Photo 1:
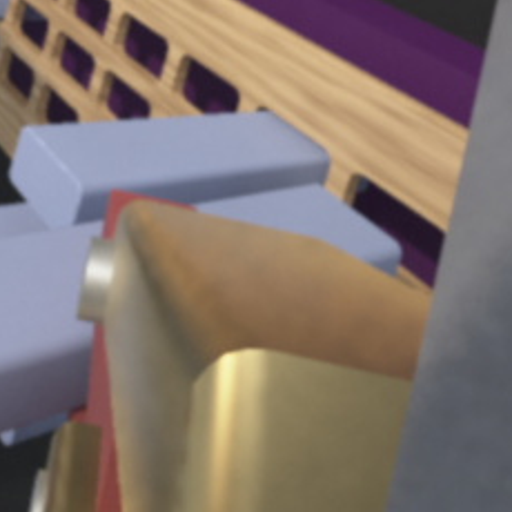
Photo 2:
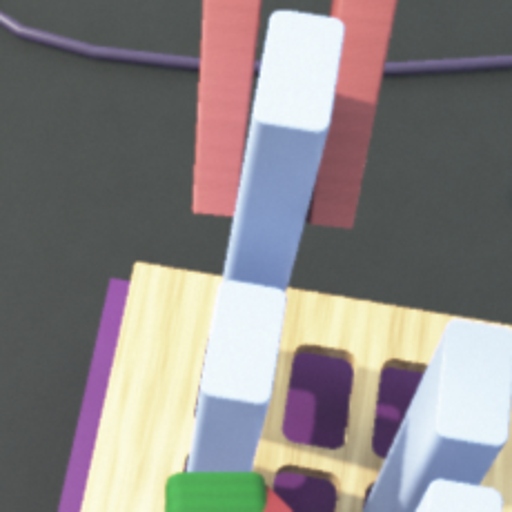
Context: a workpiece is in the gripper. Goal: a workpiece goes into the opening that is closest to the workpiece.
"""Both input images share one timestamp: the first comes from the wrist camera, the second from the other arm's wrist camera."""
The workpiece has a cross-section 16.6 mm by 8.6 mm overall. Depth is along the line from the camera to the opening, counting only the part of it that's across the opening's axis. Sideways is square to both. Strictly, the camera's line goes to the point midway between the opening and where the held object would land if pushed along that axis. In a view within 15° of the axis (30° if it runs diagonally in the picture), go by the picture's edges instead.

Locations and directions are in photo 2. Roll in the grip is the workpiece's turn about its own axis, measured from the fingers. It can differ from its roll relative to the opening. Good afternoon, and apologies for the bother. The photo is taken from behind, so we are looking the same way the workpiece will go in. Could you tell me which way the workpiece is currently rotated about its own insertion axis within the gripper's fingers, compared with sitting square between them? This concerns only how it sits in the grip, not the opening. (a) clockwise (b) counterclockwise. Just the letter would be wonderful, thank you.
a
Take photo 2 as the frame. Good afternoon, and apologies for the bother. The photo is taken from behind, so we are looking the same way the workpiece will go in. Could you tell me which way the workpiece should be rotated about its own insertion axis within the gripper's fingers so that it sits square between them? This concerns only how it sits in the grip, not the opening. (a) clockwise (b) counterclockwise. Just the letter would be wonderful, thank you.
b
